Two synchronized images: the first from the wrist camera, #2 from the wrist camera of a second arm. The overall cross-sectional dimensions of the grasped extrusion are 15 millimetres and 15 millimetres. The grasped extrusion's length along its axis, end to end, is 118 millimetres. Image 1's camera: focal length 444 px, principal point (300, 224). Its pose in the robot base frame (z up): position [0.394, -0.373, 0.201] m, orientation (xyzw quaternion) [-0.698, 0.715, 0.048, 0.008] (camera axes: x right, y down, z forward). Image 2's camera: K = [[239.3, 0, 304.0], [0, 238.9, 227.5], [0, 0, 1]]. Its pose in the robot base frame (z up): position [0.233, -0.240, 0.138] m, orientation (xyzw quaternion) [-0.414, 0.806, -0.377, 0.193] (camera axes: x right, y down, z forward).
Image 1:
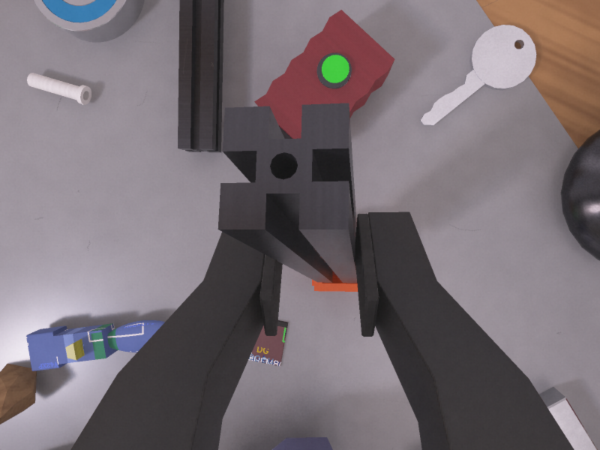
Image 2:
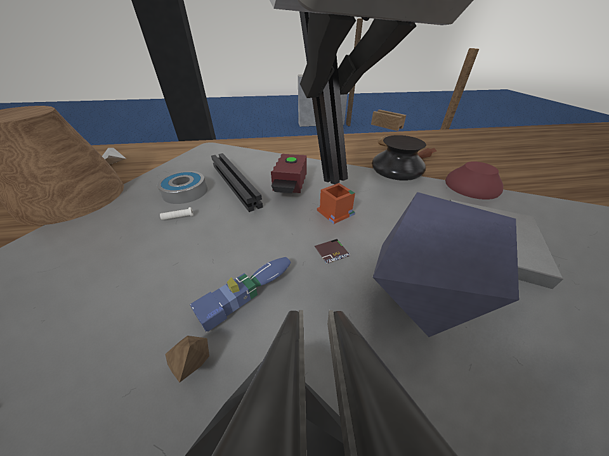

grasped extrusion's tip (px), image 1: (337, 262)
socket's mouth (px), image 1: (341, 264)
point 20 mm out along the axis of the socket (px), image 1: (342, 272)
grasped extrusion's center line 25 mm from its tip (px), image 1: (333, 255)
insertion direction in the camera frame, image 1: [0.08, -0.06, 1.00]
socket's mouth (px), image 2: (337, 191)
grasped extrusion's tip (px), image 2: (335, 180)
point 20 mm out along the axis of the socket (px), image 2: (339, 171)
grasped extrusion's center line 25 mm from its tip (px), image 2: (332, 151)
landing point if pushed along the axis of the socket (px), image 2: (334, 190)
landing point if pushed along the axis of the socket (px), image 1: (337, 258)
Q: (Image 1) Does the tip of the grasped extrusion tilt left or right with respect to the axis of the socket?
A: right
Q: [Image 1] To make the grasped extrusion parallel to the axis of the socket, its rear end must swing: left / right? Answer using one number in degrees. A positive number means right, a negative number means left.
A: 3
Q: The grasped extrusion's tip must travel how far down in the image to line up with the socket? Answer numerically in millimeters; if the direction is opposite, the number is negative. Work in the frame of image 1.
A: 2.1
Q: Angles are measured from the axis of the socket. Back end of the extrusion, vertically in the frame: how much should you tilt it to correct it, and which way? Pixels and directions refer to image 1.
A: 13°, down
